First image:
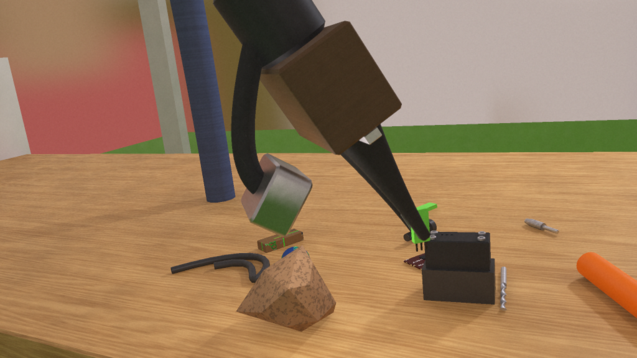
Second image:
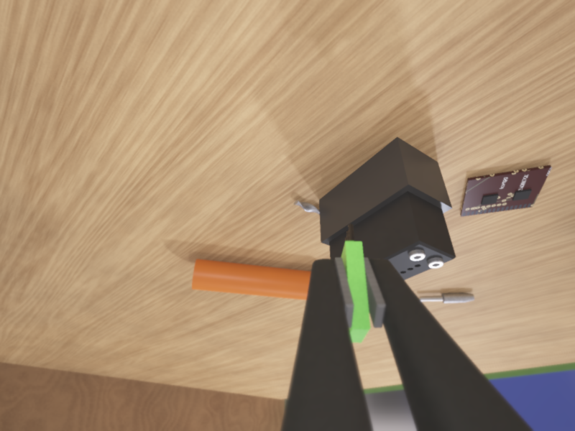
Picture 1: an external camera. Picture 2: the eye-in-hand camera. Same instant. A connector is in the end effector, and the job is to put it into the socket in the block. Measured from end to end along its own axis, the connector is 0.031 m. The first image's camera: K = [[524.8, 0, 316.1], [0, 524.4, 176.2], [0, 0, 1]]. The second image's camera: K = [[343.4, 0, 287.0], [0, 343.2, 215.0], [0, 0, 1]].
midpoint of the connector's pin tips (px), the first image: [421, 250]
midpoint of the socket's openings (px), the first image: [446, 234]
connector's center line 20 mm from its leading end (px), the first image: [419, 223]
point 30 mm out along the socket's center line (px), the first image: [445, 196]
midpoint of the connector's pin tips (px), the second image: [348, 231]
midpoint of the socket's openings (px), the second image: [410, 269]
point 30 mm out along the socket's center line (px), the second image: [426, 350]
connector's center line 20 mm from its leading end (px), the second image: [353, 295]
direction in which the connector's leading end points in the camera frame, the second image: [0.04, -0.81, 0.58]
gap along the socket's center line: 5 mm
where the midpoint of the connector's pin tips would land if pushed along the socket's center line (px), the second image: [347, 218]
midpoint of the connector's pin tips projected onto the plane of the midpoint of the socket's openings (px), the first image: [422, 256]
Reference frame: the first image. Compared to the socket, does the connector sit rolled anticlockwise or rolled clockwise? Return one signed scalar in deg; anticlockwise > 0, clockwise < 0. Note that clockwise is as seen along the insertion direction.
34
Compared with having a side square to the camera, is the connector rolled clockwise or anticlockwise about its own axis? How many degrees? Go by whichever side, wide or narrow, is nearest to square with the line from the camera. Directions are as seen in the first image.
Can't tell exactly from this view: probably between 4° clockwise and 34° anticlockwise. A closer look or another angle would help.
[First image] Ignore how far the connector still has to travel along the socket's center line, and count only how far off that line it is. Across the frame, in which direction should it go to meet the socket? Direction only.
right
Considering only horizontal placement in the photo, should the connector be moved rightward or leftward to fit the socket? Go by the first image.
It should be moved rightward.
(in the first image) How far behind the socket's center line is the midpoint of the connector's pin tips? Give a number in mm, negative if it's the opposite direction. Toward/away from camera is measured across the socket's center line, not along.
-41
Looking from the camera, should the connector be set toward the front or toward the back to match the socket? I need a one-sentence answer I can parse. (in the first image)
It should be set toward the back.
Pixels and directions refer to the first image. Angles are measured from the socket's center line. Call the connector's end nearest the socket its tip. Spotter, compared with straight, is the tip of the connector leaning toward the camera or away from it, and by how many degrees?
Away from the camera, 2°
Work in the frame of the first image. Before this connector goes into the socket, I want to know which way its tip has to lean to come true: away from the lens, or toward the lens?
Toward the lens
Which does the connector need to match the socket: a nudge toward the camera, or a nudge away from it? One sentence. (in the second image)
It needs a nudge away from the camera.
